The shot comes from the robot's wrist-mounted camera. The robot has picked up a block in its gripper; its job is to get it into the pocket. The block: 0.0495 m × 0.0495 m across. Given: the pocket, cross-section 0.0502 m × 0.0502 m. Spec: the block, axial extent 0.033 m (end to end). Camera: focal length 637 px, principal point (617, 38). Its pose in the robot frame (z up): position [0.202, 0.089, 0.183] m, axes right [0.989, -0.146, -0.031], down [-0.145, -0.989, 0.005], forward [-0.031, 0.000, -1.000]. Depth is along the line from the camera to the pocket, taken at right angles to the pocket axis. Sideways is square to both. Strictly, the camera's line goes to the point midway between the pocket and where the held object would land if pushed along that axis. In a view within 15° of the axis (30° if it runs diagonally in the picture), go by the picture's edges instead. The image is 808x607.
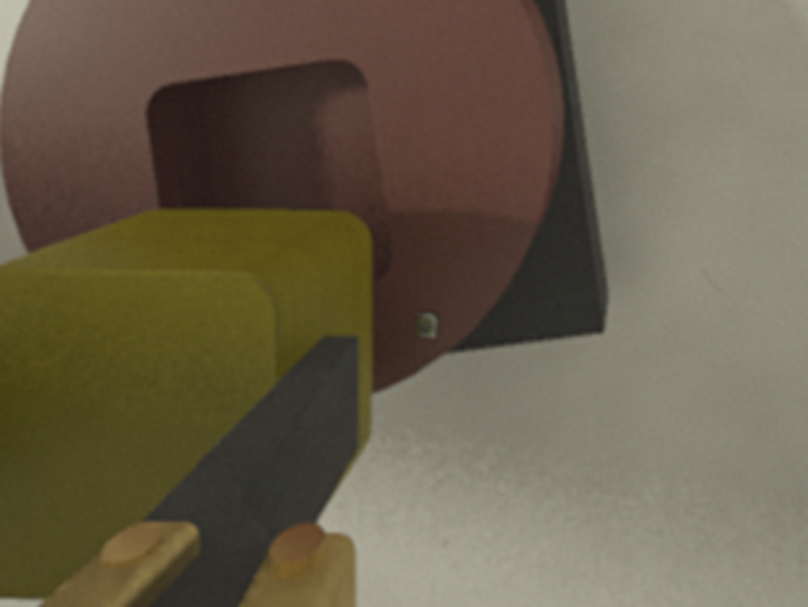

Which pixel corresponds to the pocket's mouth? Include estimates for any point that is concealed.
(268, 184)
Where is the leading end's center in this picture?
(250, 333)
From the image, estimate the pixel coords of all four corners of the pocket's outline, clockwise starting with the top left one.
(141, 87), (363, 54), (396, 281), (174, 312)
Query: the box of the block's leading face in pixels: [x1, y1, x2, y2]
[131, 210, 370, 456]
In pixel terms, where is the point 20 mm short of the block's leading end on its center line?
(178, 388)
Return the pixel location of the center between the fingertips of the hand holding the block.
(171, 392)
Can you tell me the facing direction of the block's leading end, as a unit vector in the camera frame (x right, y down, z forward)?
[0.03, 0.00, 1.00]
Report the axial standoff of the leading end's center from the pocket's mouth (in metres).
0.0128
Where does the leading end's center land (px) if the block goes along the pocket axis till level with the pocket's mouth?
(285, 305)
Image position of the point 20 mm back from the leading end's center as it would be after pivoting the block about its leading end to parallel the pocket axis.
(178, 388)
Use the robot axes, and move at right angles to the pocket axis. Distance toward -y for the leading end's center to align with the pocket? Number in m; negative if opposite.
-0.0270
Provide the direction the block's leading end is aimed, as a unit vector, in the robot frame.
[0.00, 0.00, -1.00]
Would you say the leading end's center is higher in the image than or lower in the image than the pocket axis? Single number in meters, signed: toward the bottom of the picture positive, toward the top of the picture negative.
+0.0251
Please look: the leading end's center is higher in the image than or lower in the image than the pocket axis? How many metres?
0.0251 m lower
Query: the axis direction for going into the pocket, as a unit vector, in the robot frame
[0.00, 0.00, -1.00]
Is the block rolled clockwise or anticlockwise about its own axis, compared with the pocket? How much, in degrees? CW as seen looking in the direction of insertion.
8° clockwise
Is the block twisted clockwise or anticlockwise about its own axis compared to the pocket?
Clockwise
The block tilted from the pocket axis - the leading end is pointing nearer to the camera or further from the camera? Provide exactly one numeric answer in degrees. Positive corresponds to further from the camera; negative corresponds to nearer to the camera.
0
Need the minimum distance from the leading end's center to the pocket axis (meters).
0.0270
